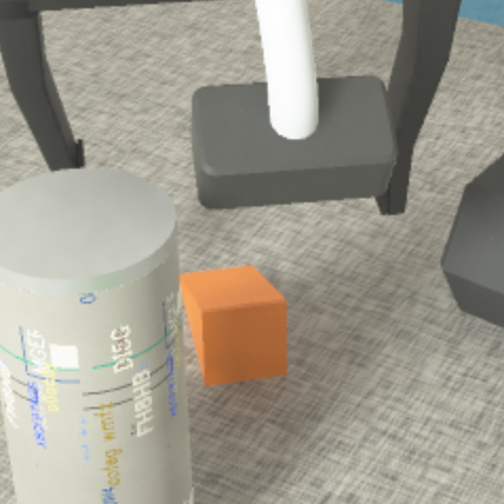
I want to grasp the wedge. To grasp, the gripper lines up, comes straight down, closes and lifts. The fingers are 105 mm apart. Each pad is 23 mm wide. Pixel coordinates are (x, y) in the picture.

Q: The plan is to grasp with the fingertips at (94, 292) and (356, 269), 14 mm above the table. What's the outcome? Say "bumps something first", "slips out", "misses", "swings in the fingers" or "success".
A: success
